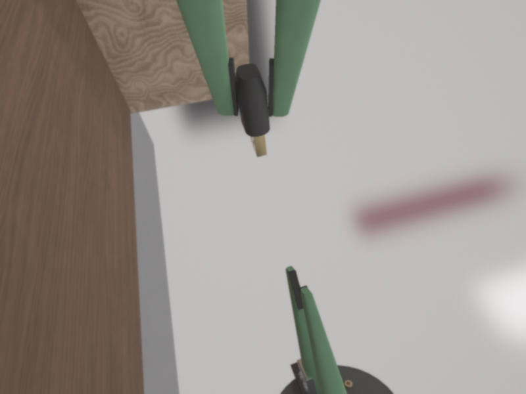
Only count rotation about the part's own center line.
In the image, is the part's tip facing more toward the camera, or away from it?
away

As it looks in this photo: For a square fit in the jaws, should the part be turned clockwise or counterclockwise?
clockwise

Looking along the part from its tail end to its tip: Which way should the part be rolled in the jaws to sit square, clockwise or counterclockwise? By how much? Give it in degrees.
clockwise, 17°

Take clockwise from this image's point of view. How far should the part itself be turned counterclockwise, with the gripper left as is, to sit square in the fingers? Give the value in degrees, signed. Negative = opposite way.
-17

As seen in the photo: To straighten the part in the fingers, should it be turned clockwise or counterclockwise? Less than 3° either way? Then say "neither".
clockwise
